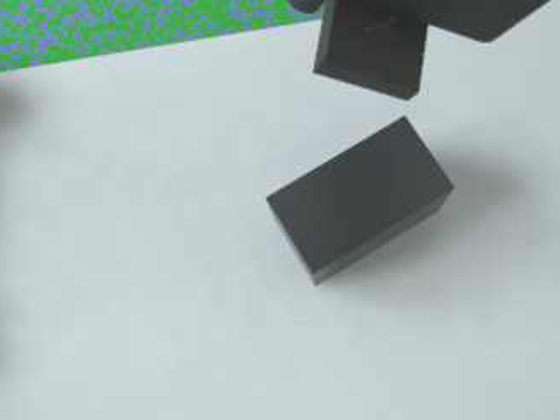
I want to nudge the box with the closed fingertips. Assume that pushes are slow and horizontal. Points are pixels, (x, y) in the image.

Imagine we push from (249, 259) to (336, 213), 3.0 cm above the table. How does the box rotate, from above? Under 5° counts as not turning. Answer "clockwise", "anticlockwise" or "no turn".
no turn
